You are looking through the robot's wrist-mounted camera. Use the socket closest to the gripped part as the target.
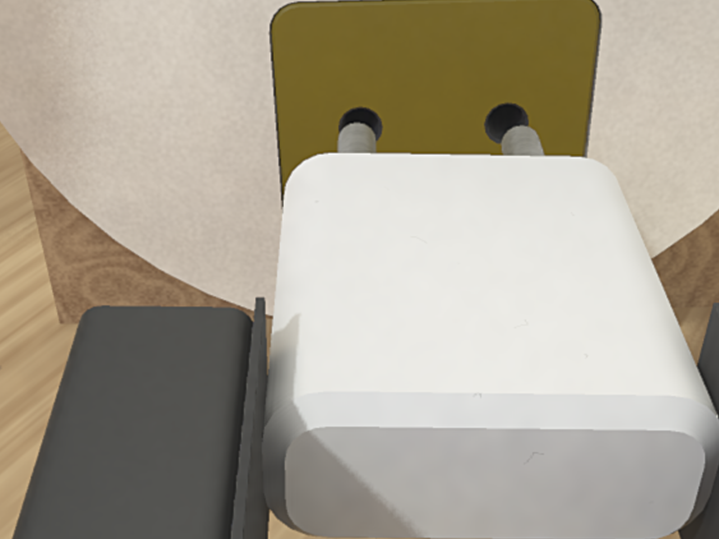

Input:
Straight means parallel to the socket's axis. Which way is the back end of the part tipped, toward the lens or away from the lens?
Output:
Toward the lens
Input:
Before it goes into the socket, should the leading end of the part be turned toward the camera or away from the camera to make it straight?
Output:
toward
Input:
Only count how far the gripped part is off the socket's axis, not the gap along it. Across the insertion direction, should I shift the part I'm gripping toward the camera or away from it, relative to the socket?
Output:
I should shift it away from the camera.
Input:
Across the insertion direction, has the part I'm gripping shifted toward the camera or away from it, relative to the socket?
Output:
It has shifted toward the camera.
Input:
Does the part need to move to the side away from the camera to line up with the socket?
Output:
Yes
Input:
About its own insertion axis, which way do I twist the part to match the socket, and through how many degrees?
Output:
Counterclockwise, through 3 degrees.
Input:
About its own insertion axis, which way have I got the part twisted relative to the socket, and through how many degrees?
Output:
Clockwise, through 3 degrees.
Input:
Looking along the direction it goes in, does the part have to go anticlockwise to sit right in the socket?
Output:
Yes
